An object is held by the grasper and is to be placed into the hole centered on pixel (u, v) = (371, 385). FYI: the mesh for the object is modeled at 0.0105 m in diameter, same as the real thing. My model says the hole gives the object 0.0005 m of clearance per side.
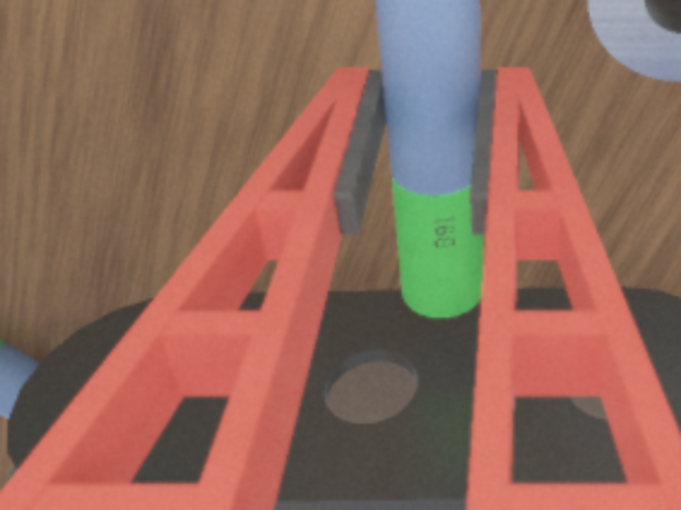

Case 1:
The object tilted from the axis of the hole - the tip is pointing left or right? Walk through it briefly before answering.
Tip at [443, 289]
30 mm back along its center line: [432, 90]
If it were straight, that would be at [421, 89]
The difference has a component of 10.2 px right
At about 9.22 px/mm, that's 10.2 / 9.22 = 1.1 mm
Its back end leans asin(1.1 / 30) = 2° that way, so its tip points left
So: left
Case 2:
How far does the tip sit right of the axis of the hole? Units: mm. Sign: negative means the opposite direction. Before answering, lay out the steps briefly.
Tip at [443, 289], hole at [371, 385]
Gap along the axis ≈ 7.2 mm
Pushed straight in, it lands at [447, 329]
Its miss has a component of 83.6 px right
Scale that way ≈ 7.91 px/mm
Offset = 83.6 / 7.91 = 10.6 mm
So: 10.6
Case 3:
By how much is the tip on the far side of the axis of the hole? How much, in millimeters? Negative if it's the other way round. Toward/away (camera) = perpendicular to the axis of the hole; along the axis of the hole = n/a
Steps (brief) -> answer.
Tip at [443, 289], hole at [371, 385]
Gap along the axis ≈ 7.2 mm
Pushed straight in, it lands at [447, 329]
Its miss has a component of 41.2 px farther from the camera
Scale that way ≈ 5.86 px/mm
Offset = 41.2 / 5.86 = 7.0 mm
So: 7.0
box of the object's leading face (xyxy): [403, 262, 482, 318]
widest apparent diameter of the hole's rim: 95 px
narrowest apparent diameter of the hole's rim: 71 px
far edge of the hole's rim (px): [367, 350]
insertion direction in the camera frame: [0.02, 0.83, 0.56]
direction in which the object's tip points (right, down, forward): [-0.02, 0.82, 0.57]
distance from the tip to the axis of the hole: 12.7 mm
